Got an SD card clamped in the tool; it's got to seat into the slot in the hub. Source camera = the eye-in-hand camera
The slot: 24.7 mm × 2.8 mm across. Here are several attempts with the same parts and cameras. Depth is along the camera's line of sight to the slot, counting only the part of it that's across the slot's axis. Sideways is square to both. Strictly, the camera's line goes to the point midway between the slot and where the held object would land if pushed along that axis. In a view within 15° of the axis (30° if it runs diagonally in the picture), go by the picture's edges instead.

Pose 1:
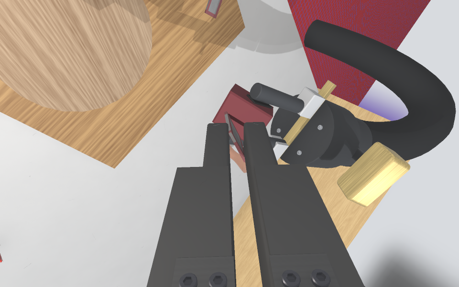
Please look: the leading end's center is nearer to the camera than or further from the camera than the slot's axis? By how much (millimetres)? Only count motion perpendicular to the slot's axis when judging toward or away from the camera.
4.9 mm nearer
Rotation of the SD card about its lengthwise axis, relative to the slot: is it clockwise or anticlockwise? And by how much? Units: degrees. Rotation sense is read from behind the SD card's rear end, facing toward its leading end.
35° clockwise
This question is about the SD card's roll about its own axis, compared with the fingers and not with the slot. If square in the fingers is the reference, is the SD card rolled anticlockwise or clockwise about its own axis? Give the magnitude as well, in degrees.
24° anticlockwise
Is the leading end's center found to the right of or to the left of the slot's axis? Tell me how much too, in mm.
5.0 mm left
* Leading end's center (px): [232, 125]

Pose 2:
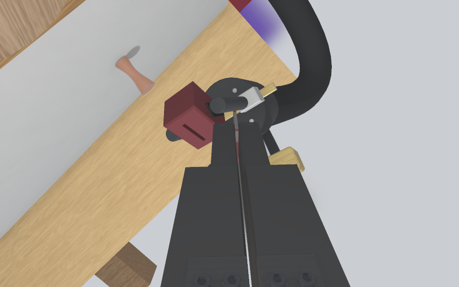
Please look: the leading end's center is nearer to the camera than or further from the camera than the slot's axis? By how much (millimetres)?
14.2 mm nearer
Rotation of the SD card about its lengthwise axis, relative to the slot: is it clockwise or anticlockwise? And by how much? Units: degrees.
36° clockwise
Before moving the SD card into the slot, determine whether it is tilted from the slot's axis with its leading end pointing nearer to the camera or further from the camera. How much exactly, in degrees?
20° further
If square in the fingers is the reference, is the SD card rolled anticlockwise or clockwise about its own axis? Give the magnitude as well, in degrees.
0°
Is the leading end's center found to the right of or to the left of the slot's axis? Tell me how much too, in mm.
30.8 mm right
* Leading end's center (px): [234, 124]

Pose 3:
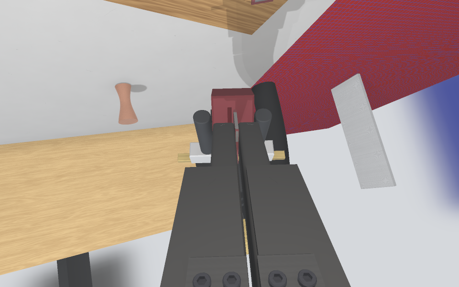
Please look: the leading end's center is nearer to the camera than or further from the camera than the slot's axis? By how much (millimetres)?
0.1 mm nearer
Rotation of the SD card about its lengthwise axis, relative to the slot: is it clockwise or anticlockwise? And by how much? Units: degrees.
1° clockwise
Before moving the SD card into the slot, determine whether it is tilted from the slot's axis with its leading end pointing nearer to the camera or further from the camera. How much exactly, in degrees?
8° nearer
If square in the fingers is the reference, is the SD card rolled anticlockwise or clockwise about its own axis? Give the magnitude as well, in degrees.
1° clockwise
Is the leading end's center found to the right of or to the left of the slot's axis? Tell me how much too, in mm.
3.5 mm right
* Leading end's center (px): [234, 124]

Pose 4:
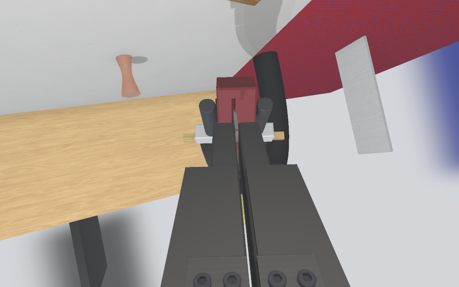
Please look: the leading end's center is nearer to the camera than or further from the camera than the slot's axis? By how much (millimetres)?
0.0 mm
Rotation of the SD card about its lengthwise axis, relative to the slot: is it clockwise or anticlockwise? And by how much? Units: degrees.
0°
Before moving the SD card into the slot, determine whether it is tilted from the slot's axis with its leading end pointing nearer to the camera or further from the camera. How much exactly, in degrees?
0°
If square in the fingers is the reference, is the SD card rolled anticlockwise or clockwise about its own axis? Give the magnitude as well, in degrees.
0°
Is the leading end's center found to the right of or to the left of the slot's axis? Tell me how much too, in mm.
0.0 mm
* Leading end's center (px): [234, 124]

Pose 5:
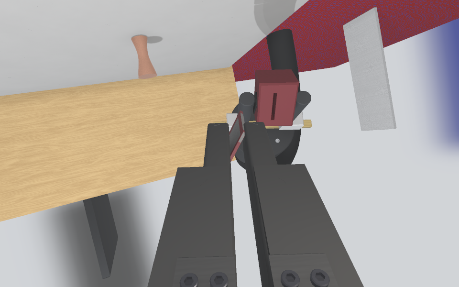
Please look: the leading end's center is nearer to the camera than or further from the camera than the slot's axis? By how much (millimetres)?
9.3 mm nearer
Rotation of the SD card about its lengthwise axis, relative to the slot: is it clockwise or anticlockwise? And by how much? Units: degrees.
24° clockwise
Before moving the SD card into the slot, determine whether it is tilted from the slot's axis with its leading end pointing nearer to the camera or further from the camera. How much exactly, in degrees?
5° further
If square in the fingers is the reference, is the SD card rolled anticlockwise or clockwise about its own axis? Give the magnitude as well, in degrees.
24° clockwise
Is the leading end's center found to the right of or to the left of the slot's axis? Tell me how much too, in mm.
32.4 mm left
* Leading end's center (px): [234, 124]

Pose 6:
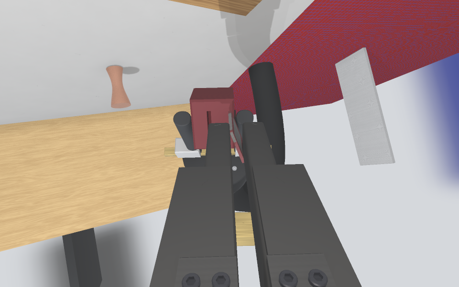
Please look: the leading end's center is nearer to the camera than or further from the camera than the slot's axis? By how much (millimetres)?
2.4 mm nearer
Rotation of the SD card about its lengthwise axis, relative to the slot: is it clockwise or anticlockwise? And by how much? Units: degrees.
19° anticlockwise
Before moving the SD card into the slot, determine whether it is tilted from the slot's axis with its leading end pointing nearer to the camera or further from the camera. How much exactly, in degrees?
2° nearer
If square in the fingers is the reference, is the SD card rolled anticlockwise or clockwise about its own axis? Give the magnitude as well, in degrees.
19° anticlockwise
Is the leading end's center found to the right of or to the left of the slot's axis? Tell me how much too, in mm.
18.6 mm right
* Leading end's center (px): [235, 124]

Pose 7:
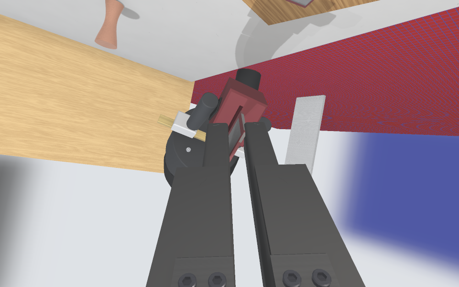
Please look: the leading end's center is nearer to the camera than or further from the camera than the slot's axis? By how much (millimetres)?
0.1 mm nearer
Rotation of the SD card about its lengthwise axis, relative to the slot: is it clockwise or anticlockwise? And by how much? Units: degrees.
0°
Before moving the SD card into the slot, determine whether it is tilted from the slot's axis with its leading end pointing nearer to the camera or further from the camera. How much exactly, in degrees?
0°
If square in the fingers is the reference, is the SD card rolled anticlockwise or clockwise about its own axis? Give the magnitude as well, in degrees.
27° clockwise
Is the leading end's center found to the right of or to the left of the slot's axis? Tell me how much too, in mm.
0.1 mm left
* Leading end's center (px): [234, 124]

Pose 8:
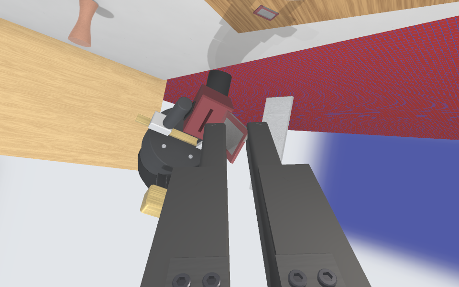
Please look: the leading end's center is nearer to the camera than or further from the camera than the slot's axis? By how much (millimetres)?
16.0 mm nearer
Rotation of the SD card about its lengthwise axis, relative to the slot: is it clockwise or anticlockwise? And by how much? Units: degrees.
0°
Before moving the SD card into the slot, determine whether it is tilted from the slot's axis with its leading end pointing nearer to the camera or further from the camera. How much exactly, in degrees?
4° nearer
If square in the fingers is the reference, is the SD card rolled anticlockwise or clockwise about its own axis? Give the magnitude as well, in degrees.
31° clockwise
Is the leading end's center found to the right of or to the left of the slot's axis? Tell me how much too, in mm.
11.0 mm right
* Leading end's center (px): [220, 124]
